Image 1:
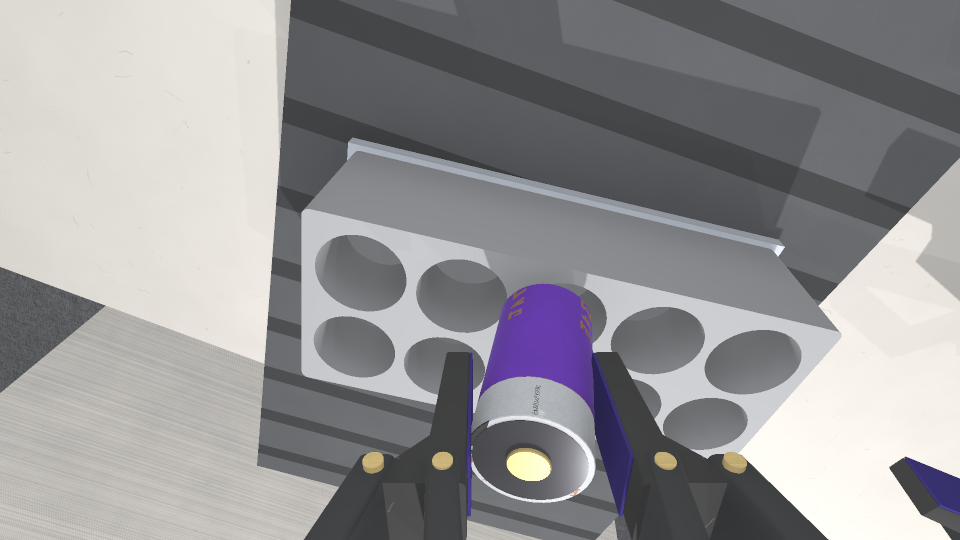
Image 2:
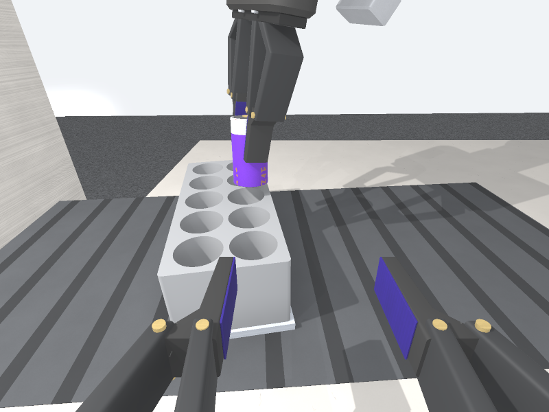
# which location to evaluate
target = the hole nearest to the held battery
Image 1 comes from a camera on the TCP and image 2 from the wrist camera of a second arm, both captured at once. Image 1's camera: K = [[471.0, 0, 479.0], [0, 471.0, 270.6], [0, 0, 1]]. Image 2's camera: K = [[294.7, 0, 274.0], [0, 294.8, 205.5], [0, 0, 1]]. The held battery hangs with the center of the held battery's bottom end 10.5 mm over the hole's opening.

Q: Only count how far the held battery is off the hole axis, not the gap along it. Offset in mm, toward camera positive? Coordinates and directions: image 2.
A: -8.3 mm

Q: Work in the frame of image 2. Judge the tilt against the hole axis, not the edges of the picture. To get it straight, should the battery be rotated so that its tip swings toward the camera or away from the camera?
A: Away from the camera

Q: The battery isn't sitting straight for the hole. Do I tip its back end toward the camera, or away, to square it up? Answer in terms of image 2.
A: Toward
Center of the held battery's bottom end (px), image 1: (545,321)
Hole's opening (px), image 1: (560,320)
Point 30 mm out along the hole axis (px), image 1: (564,377)
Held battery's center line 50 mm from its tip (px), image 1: (532,428)
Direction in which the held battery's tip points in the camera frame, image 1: [0.19, -0.50, 0.85]
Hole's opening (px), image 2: (246,195)
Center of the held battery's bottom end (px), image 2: (250,181)
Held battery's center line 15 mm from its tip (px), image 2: (250,166)
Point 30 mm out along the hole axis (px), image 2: (243,166)
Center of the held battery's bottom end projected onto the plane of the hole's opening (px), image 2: (251,191)
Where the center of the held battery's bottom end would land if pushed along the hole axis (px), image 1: (544,304)
